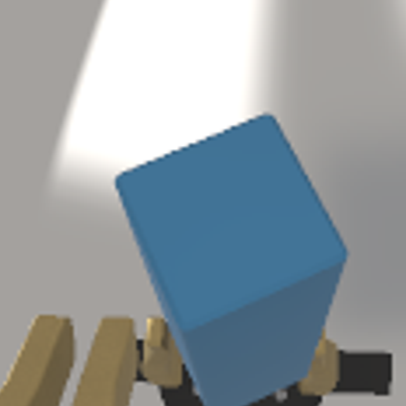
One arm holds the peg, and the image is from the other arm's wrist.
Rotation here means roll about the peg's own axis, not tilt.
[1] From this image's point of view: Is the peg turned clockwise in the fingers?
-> No
